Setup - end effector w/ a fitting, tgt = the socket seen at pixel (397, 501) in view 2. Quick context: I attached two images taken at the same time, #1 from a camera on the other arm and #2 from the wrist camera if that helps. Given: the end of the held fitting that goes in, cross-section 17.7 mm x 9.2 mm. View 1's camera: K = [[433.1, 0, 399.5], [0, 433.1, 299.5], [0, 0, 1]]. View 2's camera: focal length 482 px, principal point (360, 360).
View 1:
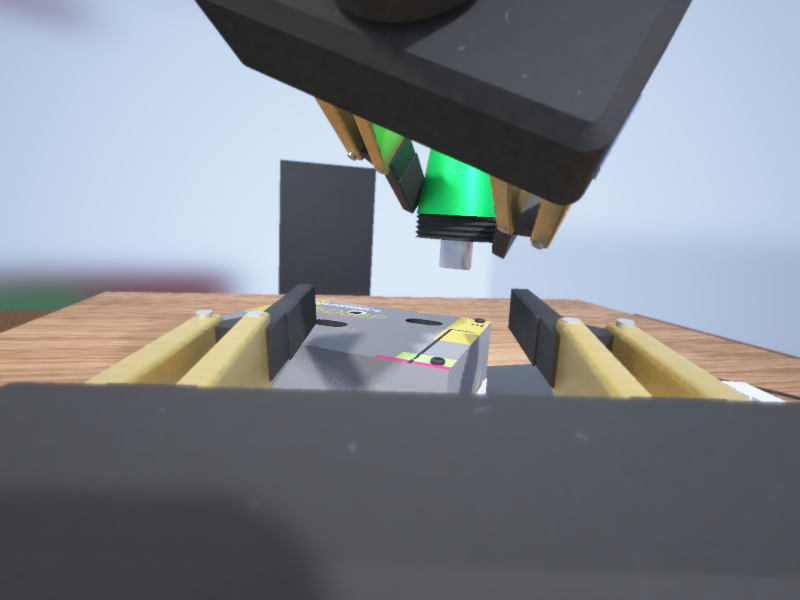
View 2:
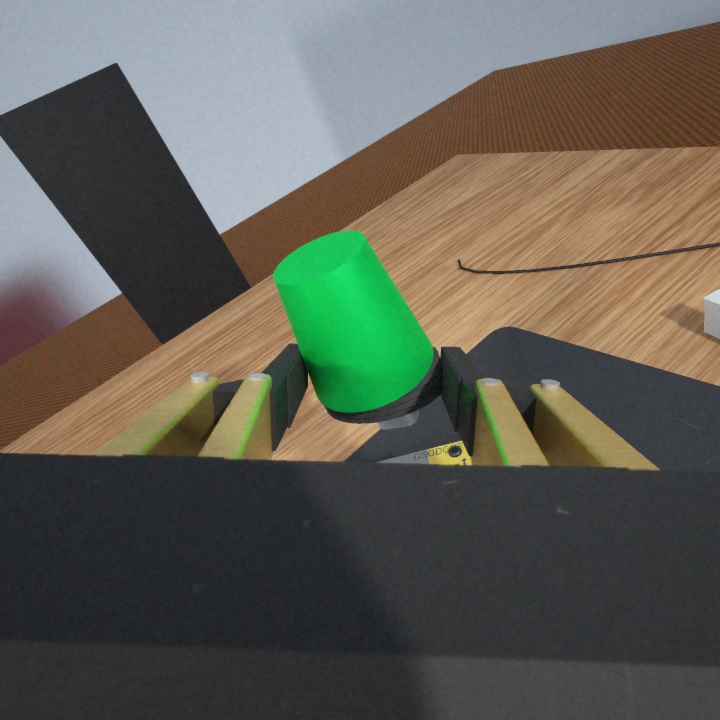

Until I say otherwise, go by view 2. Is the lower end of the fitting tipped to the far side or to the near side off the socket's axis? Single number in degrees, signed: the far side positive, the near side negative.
1
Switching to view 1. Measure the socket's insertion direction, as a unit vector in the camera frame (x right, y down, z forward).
[-0.06, 0.98, 0.17]
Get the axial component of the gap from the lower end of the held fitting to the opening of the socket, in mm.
28.0
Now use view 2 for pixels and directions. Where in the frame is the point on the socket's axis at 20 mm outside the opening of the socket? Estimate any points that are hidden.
(380, 470)
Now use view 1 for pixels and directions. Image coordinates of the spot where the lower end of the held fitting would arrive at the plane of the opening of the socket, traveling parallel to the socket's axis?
(450, 319)
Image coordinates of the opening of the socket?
(423, 321)
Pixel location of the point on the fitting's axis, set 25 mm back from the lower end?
(458, 220)
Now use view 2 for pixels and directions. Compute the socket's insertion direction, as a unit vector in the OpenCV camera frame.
[0.38, 0.75, 0.54]
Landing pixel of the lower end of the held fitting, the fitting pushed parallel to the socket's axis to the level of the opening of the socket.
(420, 465)
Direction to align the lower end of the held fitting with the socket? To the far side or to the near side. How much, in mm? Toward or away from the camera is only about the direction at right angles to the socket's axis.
11.4 mm to the near side
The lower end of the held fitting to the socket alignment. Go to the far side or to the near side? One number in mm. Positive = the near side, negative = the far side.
11.4
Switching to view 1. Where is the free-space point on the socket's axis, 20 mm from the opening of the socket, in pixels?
(426, 283)
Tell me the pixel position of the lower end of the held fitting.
(454, 268)
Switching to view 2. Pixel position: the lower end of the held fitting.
(397, 419)
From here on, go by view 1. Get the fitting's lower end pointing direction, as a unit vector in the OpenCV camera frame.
[-0.05, 0.98, 0.18]
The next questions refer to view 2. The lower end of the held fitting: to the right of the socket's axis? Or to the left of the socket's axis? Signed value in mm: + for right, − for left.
14.9
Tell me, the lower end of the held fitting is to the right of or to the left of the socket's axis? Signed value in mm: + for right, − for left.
14.9
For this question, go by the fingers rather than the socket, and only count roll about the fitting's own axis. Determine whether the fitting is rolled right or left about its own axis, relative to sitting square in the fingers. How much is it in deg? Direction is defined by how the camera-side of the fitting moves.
7° left
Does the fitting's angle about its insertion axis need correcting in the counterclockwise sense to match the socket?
Yes.
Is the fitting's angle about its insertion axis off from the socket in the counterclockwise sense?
No.
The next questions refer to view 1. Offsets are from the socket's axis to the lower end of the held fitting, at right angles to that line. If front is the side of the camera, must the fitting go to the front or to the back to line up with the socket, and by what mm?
To the front, 12.3 mm.
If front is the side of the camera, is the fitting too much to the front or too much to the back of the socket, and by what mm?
Too much to the back, 12.3 mm.
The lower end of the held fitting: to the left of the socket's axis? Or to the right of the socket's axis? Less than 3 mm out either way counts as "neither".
right
